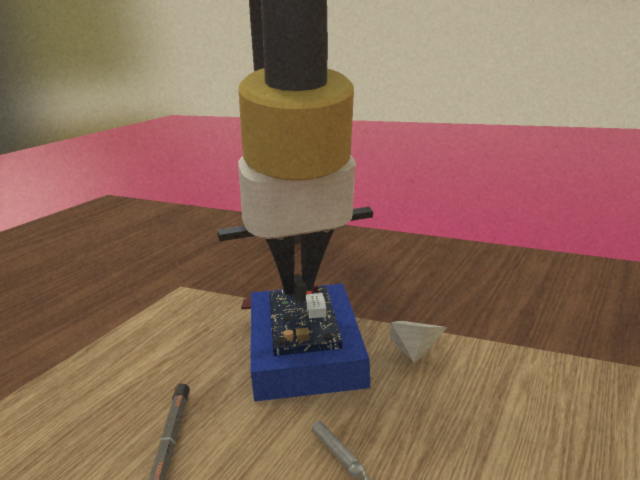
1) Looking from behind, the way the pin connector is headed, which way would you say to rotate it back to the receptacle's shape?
Clockwise.
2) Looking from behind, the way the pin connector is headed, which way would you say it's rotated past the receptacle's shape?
Counterclockwise.
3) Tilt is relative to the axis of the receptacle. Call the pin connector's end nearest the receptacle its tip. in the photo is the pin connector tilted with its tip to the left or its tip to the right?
left
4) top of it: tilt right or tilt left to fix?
left
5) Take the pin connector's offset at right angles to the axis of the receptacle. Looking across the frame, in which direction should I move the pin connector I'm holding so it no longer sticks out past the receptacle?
To the right.
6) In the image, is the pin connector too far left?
Yes
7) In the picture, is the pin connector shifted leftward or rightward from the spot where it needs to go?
It's shifted leftward.
